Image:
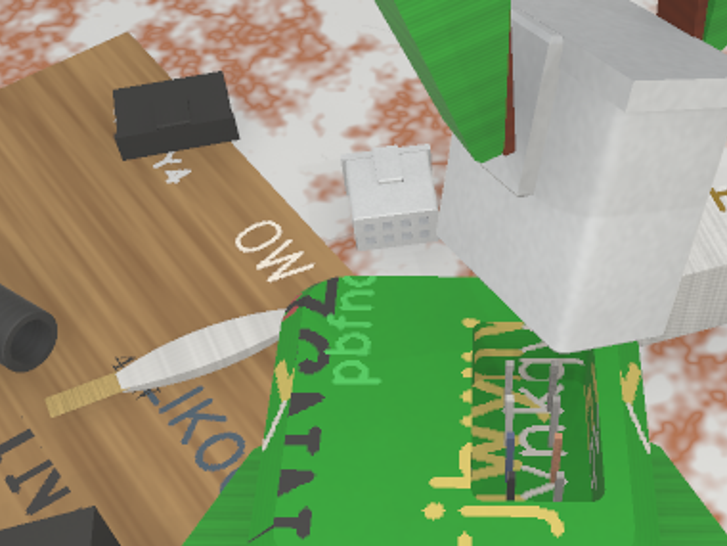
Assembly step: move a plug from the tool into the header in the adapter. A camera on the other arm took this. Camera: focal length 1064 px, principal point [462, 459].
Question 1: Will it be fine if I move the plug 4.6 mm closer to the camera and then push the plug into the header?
Not yet. Swing the plug's tail end 8° left and 17° closer to the camera, pivoting on its leading end. Turn it 29° clockwise, as seen from its tail end. Then make that move, and push it straight in.
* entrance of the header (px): [535, 406]
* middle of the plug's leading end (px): [544, 283]
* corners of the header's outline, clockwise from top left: [472, 321], [591, 322], [606, 502], [470, 500]
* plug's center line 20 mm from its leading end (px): [603, 36]
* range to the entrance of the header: 9.4 cm
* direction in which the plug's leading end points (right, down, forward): [-0.16, 0.78, 0.61]
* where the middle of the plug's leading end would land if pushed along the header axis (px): [538, 366]
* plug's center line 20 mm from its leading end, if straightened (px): [562, 69]
